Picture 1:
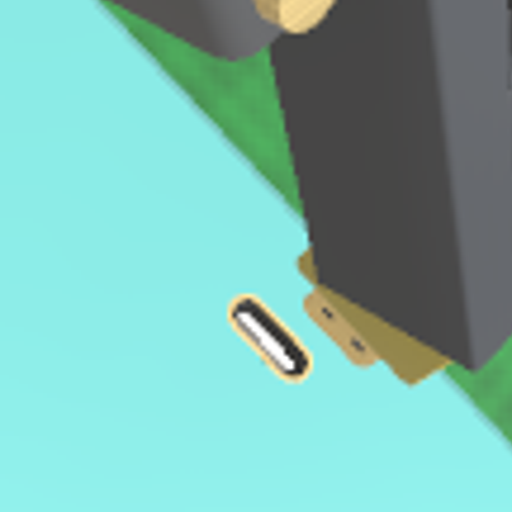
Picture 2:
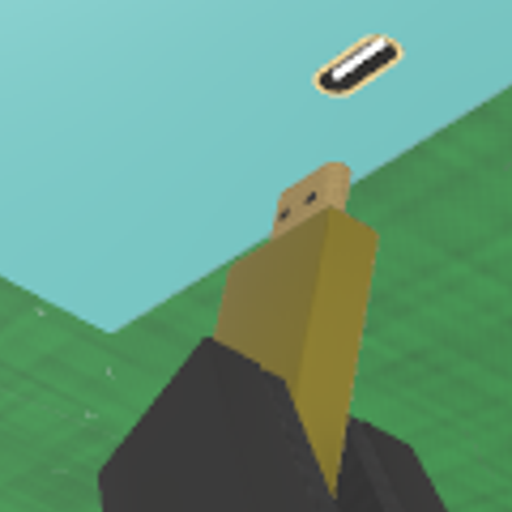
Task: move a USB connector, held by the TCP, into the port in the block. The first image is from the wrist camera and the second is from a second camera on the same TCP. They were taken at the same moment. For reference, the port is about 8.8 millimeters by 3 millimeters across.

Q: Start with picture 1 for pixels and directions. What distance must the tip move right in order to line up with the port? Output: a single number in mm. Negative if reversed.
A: -2

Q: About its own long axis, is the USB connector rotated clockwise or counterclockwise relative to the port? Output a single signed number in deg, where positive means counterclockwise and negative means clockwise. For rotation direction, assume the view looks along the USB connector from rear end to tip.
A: 0.0

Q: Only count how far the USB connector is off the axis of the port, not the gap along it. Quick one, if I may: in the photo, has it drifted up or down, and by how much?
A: Down, 2 mm

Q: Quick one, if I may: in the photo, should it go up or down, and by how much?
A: Up, 2 mm

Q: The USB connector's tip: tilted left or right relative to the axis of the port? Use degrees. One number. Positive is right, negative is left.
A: 0.0
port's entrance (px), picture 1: (270, 338)
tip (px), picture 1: (338, 330)
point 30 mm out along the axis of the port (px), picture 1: (397, 240)
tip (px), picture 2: (315, 182)
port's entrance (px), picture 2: (357, 66)
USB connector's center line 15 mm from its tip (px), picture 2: (286, 327)
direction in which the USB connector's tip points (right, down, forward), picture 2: [0.29, -0.81, 0.51]
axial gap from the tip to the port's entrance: 11 mm
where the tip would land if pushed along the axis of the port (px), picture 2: (335, 82)
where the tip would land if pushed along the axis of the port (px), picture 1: (294, 362)

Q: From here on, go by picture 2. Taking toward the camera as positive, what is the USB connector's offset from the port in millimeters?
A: -3 mm

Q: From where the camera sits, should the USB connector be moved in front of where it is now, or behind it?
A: in front
